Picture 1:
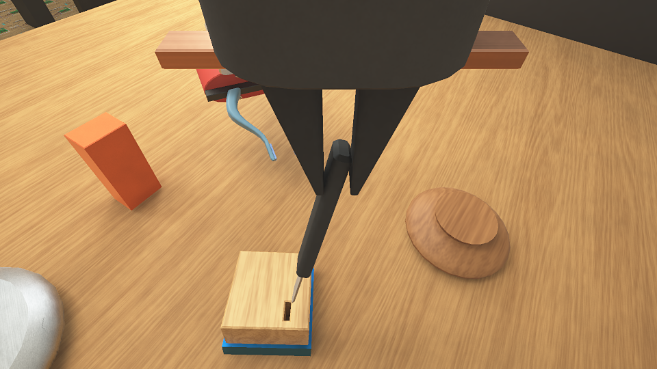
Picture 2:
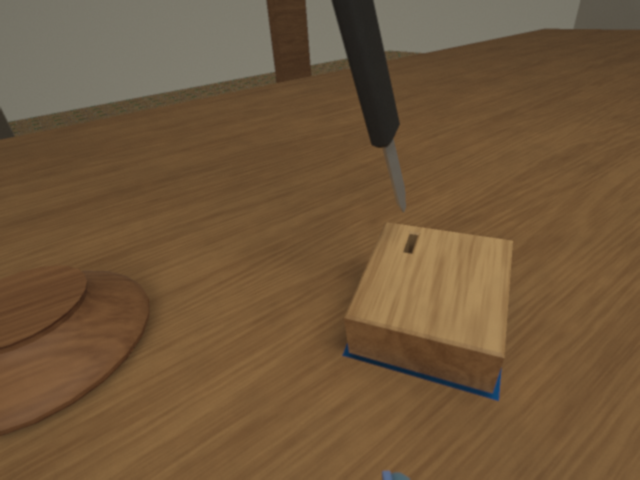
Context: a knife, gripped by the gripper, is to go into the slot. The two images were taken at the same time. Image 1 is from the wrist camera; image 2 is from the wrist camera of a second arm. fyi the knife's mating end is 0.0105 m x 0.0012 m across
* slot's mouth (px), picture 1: (287, 310)
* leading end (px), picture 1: (292, 300)
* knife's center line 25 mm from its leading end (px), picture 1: (299, 278)
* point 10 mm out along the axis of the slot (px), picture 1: (287, 303)
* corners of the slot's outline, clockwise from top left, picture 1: (285, 301), (291, 301), (289, 320), (283, 320)
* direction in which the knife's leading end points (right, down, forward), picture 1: [-0.25, 0.77, 0.59]
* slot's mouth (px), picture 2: (410, 242)
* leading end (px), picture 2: (404, 210)
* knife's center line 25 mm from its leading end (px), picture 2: (392, 163)
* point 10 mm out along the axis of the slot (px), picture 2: (411, 225)
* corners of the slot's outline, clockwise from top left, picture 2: (409, 232), (418, 233), (412, 252), (402, 250)
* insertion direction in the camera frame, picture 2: [0.13, 0.74, 0.65]
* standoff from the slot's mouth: 17.4 mm
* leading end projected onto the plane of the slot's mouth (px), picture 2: (404, 239)
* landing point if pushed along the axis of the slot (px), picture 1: (292, 312)

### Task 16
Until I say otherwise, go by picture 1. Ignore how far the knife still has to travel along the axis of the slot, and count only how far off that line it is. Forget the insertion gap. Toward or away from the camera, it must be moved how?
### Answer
Away from the camera

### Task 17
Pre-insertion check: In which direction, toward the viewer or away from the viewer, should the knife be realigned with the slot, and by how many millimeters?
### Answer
Away from the viewer, 1.7 mm

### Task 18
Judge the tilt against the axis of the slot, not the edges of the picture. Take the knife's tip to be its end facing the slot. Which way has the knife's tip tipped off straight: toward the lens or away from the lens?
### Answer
Toward the lens, by 3°.

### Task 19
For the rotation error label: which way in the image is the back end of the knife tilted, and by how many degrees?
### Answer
Right, 11°

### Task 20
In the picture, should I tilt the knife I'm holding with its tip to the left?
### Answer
No
